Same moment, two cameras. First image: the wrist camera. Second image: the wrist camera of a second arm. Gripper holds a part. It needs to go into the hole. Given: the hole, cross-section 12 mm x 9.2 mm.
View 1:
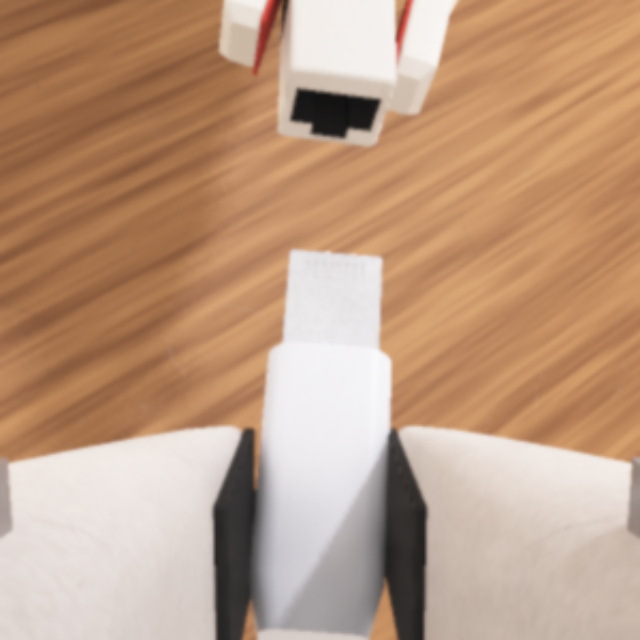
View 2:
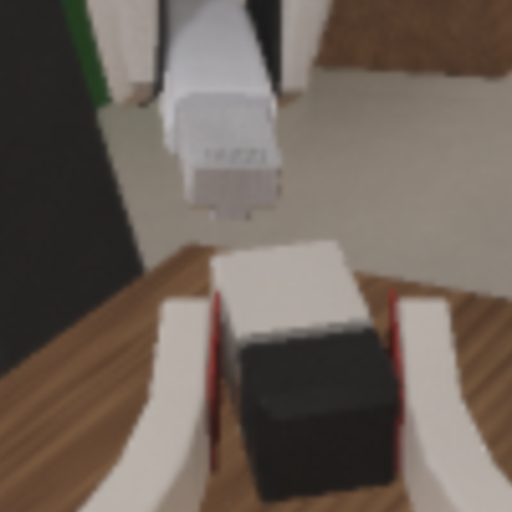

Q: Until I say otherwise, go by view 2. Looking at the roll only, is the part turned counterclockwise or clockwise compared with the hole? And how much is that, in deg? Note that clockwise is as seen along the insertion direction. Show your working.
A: Across its tip, its midline runs from (191, 186) to (279, 186)
Matched to the hole, that would run from (190, 190) to (279, 182)
So it's rolled about 6° counterclockwise
Final answer: counterclockwise, 6°
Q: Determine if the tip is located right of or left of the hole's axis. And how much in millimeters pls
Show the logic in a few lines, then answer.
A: Tip at (235, 186), hole at (275, 296)
Gap along the axis ≈ 25.8 mm
Pushed straight in, it lands at (275, 296)
Its miss has a component of 0.3 px left
Scale that way ≈ 8.72 px/mm
Offset = 0.3 / 8.72 = 0.0 mm
Final answer: 0.0 mm
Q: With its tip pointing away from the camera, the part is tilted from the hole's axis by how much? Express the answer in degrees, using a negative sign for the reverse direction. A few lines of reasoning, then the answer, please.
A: Tip at (235, 186)
30 mm back along its center line: (210, 75)
If it were straight, that would be at (199, 87)
The difference has a component of 7.7 px toward the camera
At about 6.02 px/mm, that's 7.7 / 6.02 = 1.3 mm
Its back end leans asin(1.3 / 30) = 2° that way, so its tip points away from the camera
Final answer: 2
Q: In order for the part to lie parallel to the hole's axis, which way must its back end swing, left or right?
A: left
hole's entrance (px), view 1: (334, 110)
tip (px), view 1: (334, 267)
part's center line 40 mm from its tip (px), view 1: (316, 561)
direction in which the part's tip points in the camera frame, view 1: [0.06, -0.90, 0.44]
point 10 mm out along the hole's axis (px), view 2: (259, 250)
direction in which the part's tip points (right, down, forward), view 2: [0.14, 0.64, -0.75]
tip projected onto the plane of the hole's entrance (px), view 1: (335, 110)
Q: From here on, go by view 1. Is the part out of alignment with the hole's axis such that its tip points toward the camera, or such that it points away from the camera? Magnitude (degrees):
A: away, 4°
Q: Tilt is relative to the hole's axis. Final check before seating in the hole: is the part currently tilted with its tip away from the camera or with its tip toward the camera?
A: It is tilted with its tip 4° away from the camera.
